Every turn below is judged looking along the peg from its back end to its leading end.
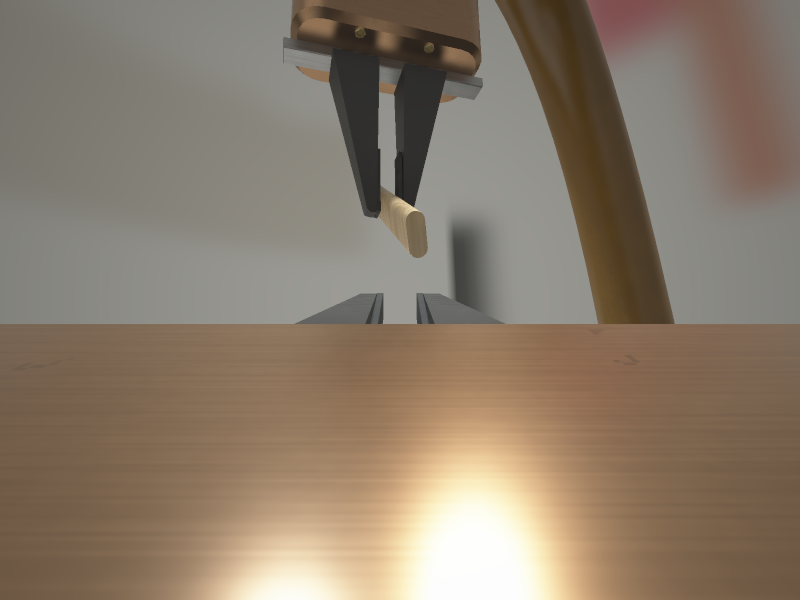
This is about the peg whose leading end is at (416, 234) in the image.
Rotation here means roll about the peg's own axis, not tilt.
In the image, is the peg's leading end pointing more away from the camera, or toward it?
toward
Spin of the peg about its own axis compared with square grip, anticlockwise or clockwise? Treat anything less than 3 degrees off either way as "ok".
clockwise
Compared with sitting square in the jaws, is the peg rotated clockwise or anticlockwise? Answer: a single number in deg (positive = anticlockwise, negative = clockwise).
-15
